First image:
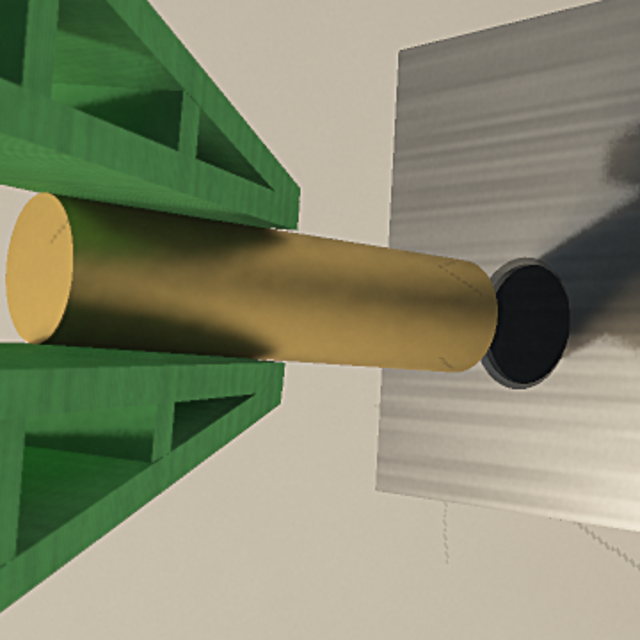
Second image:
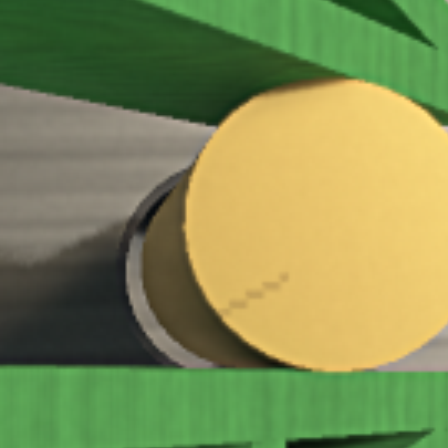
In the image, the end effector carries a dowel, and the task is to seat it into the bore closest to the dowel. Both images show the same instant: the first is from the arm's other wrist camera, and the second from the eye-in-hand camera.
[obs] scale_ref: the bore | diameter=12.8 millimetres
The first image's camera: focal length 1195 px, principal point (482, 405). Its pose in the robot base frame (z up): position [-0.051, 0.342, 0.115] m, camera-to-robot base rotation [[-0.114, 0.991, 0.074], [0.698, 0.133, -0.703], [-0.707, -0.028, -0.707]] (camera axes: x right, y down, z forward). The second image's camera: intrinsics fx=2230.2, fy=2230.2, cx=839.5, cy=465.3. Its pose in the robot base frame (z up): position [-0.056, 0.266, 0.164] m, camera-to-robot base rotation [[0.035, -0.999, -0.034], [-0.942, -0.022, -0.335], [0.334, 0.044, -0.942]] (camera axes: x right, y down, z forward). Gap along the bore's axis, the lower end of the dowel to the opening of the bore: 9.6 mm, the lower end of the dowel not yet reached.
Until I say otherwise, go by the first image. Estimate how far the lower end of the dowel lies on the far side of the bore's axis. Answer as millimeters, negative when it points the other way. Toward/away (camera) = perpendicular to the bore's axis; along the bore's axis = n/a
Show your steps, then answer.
Tip at (457, 316), bore at (520, 323)
Gap along the axis ≈ 9.6 mm
Pushed straight in, it lands at (522, 323)
Its miss has a component of 2.3 px toward the camera
Scale that way ≈ 6.91 px/mm
Offset = 2.3 / 6.91 = 0.3 mm
Answer: -0.3

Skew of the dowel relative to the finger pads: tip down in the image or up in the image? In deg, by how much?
0 degrees

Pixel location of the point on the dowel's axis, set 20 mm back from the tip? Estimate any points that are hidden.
(292, 297)

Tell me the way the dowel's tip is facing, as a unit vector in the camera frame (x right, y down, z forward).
[0.71, 0.03, 0.71]

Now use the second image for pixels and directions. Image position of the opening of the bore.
(237, 275)

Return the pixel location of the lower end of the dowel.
(244, 268)

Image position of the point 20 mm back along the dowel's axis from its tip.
(278, 252)

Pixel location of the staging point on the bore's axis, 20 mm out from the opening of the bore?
(267, 261)

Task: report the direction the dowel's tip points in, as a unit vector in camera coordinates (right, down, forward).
[-0.33, -0.04, 0.94]

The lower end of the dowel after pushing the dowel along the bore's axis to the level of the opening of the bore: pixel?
(231, 274)
